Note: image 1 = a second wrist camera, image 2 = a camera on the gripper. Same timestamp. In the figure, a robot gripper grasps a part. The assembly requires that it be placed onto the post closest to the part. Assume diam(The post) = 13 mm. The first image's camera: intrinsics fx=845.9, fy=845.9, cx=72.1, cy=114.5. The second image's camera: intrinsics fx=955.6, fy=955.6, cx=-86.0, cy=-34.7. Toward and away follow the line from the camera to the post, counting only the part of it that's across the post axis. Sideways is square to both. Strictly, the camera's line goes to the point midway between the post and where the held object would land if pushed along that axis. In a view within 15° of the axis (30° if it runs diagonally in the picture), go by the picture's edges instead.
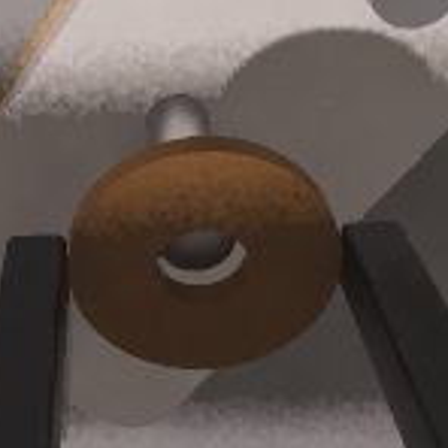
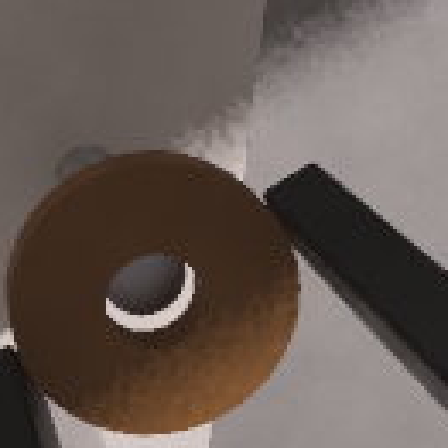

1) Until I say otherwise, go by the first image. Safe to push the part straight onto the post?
Yes. It's lined up and straight, so push it straight on.
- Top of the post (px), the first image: [196, 239]
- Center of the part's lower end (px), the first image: [200, 249]
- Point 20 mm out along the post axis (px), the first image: [209, 323]
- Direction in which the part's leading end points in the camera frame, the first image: [0.03, -0.47, 0.88]
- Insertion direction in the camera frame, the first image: [0.03, -0.47, 0.88]
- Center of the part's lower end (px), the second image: [146, 285]
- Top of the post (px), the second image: [143, 276]
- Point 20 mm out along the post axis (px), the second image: [184, 348]
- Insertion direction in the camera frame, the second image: [-0.03, -0.16, 0.99]
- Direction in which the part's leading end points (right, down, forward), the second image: [-0.03, -0.16, 0.99]
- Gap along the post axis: 2.7 mm
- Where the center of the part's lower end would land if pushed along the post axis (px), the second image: [141, 277]
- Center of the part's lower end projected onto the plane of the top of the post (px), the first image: [198, 239]
